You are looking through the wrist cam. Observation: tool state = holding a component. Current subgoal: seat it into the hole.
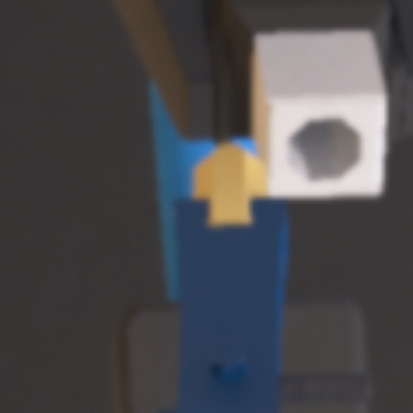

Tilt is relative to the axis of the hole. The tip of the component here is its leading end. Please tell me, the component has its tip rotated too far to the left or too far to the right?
Too far to the right.
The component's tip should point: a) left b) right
a
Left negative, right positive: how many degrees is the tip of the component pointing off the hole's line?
5°
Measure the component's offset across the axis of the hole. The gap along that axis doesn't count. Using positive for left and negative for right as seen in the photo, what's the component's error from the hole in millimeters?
+6.7 mm
